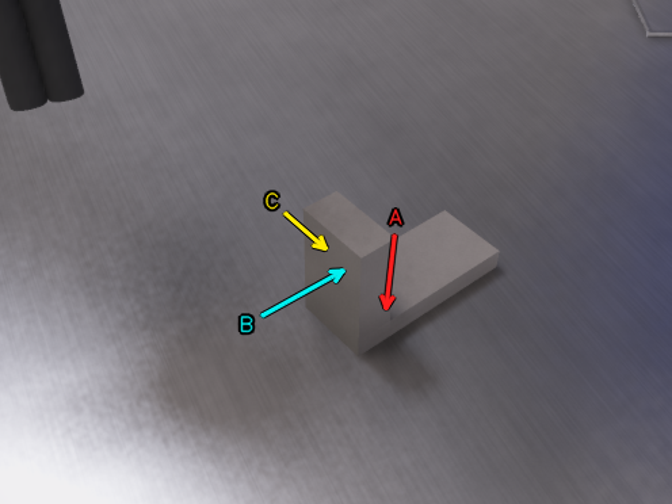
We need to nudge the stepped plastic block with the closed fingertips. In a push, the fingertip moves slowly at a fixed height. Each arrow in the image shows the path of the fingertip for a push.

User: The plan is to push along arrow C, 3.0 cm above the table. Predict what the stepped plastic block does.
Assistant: It slides, and turns counterclockwise by about 15° (seen from above).
